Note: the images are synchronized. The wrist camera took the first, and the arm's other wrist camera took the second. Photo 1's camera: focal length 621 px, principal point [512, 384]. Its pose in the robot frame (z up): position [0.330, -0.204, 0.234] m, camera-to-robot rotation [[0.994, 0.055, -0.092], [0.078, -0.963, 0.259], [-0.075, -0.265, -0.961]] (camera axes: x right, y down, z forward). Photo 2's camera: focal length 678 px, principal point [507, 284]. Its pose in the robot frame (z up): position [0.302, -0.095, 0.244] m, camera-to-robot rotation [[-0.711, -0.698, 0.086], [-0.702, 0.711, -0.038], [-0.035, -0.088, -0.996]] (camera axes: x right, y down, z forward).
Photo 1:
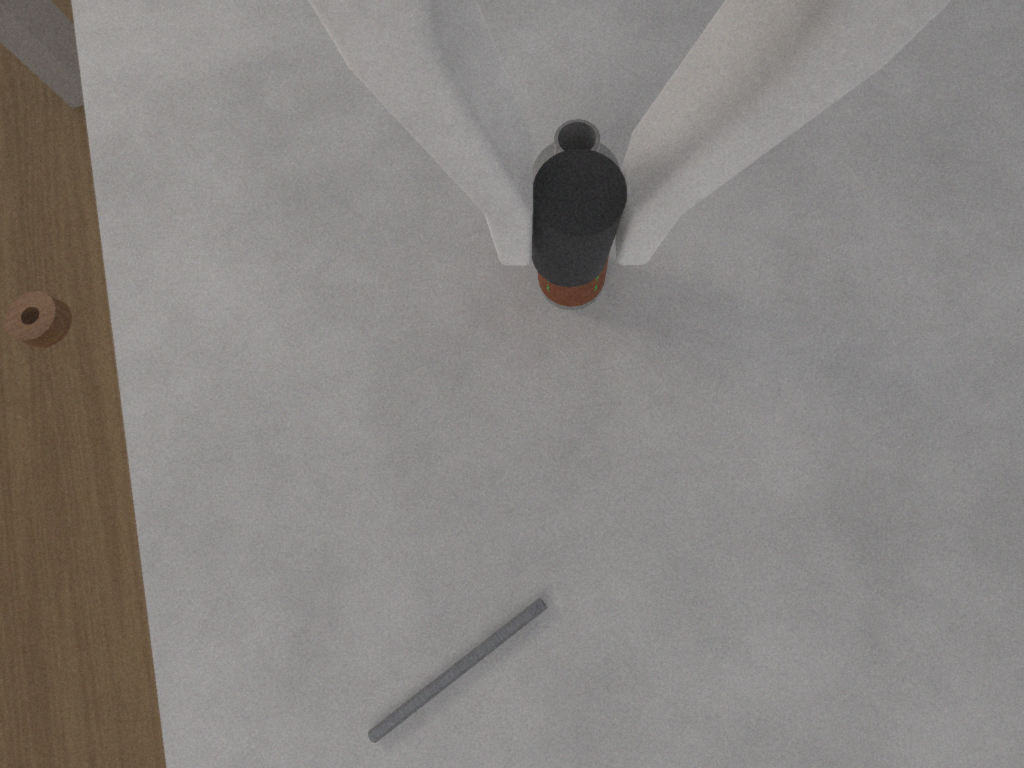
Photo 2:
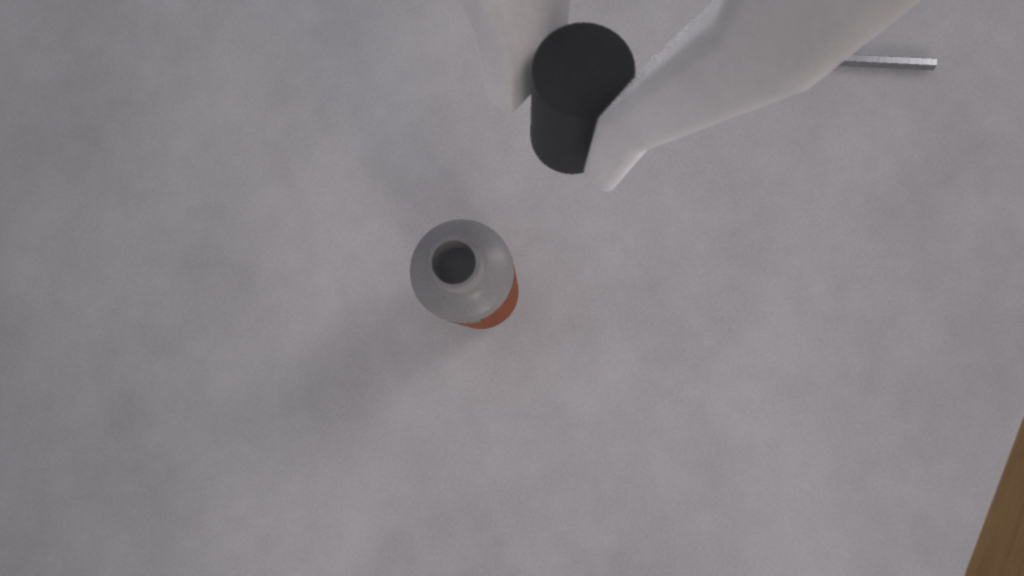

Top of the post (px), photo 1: [577, 138]
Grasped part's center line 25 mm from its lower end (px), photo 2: [581, 80]
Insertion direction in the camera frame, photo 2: [0.03, 0.09, 1.00]
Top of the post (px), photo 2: [453, 262]
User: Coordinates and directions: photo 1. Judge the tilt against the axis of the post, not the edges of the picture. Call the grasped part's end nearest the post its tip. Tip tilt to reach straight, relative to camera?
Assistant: 5° toward the camera.
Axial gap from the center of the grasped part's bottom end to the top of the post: 8.9 mm
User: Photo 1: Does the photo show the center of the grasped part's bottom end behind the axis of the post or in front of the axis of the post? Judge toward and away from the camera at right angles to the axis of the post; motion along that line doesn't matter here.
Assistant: In front
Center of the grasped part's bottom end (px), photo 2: [571, 134]
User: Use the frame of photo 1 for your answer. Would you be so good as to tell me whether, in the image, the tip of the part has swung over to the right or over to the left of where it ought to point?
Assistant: It has swung 3° over to the left.
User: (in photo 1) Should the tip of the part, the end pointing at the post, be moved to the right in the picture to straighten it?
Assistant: Yes
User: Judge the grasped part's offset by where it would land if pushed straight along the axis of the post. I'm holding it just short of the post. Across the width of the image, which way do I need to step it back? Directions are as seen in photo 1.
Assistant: To the right.
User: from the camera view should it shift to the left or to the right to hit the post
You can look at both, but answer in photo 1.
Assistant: to the right
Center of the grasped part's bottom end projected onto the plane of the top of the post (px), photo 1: [568, 267]
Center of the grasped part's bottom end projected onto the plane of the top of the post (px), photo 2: [569, 146]
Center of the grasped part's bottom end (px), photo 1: [569, 251]
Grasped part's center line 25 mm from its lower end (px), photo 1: [578, 201]
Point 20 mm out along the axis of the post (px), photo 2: [442, 250]
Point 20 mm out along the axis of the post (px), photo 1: [579, 84]
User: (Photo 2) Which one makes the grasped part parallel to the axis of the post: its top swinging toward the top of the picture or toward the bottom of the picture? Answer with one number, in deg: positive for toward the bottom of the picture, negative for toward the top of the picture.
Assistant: 6
